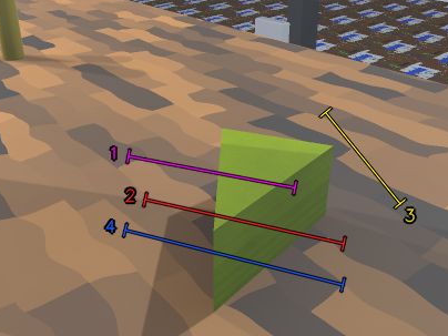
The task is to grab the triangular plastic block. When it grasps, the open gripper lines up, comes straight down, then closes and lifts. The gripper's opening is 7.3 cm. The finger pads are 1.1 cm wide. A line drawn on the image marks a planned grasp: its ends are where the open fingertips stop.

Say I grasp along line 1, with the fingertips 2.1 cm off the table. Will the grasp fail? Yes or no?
Yes
